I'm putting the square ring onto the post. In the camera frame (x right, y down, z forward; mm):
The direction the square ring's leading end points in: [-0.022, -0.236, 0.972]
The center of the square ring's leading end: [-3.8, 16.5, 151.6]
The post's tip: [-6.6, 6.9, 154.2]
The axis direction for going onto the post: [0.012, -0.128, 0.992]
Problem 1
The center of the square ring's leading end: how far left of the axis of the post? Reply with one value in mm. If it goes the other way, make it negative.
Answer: -3

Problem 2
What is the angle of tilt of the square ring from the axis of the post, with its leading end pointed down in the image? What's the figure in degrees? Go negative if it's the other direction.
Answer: -6

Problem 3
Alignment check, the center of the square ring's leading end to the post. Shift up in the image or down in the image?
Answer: up

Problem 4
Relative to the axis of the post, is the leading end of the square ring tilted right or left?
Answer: left
